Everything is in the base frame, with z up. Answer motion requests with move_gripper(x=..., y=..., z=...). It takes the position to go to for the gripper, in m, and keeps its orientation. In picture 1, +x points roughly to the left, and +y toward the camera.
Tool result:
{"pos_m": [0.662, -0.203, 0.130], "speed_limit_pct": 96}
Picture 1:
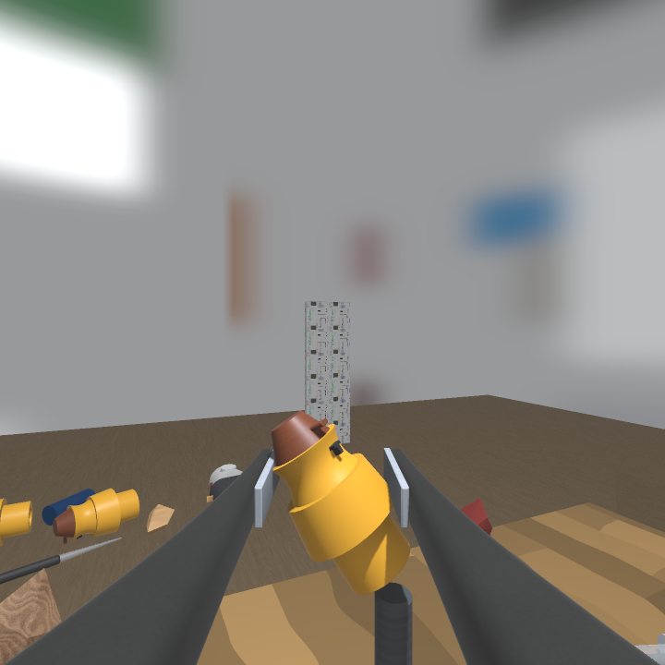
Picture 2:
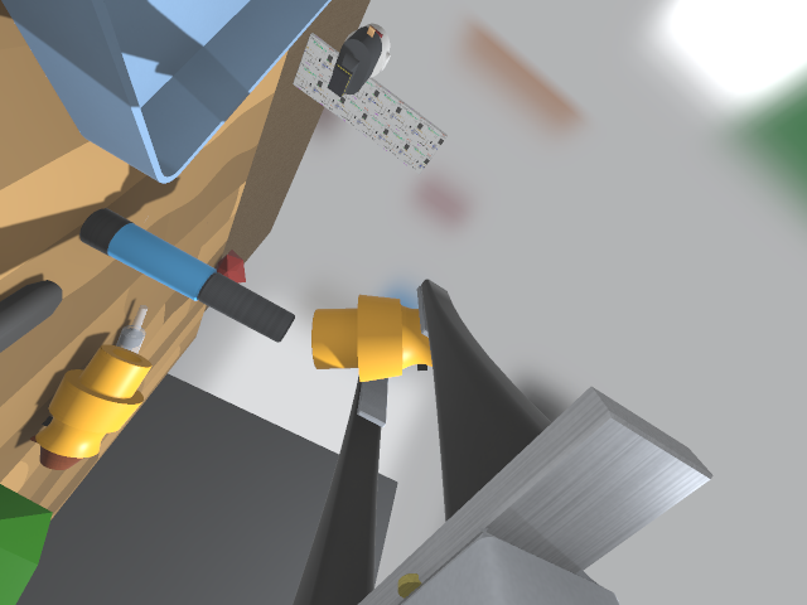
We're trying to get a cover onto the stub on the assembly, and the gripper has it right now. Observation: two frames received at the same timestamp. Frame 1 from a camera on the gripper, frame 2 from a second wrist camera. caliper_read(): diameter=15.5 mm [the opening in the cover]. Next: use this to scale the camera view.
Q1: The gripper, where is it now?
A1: [0.662, -0.203, 0.130]
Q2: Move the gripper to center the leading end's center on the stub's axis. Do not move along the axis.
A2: move_gripper(x=0.657, y=-0.208, z=0.130)
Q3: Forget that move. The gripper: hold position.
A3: move_gripper(x=0.662, y=-0.203, z=0.130)
